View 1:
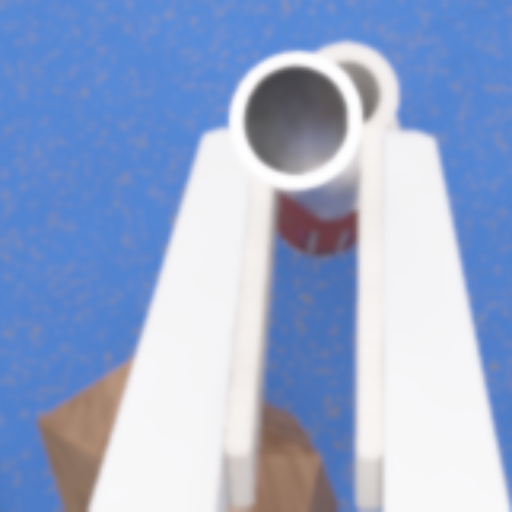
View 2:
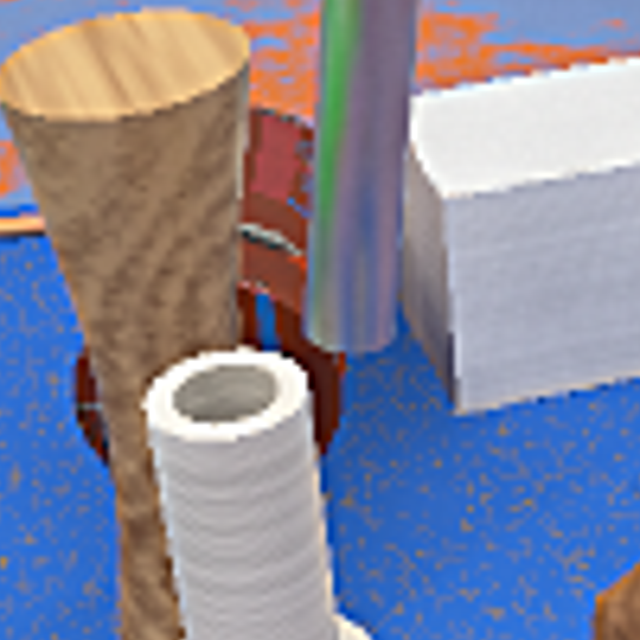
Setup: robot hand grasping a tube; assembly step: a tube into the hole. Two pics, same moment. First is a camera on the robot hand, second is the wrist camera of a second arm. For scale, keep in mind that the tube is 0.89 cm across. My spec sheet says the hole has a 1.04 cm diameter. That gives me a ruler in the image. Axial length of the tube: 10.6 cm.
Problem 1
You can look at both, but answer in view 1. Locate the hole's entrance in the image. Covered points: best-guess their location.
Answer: (347, 93)
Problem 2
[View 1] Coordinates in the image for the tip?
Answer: (330, 187)
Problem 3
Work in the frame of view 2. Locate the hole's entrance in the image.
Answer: (226, 393)
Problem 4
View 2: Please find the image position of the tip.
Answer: (349, 331)
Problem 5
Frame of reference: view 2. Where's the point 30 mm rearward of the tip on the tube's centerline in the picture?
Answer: (368, 42)
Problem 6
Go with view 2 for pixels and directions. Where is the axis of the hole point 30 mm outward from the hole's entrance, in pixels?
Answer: (186, 105)
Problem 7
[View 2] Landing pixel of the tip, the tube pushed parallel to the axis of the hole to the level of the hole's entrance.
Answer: (350, 338)
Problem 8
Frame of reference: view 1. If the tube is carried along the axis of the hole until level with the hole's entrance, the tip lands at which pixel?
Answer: (330, 188)
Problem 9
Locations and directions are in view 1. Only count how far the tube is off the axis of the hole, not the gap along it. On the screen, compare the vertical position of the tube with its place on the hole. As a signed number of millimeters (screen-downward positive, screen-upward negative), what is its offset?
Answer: +13.9 mm
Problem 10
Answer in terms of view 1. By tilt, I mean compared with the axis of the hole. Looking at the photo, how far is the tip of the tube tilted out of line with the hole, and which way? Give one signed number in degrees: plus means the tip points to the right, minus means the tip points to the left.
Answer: 3.9°
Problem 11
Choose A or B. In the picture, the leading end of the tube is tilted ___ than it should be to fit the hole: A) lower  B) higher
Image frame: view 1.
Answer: B
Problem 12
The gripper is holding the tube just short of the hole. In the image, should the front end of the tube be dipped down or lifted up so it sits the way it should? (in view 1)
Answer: down
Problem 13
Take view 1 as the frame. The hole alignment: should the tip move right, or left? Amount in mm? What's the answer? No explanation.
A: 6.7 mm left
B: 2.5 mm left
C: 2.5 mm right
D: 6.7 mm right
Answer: C
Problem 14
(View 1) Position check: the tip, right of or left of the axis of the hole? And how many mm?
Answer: Left, 2.5 mm
